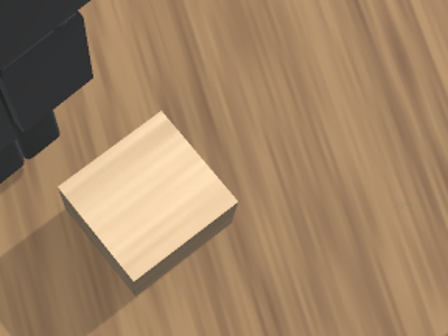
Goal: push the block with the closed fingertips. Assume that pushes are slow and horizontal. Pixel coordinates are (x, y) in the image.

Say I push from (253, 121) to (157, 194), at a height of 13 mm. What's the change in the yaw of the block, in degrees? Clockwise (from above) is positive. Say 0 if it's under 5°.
0
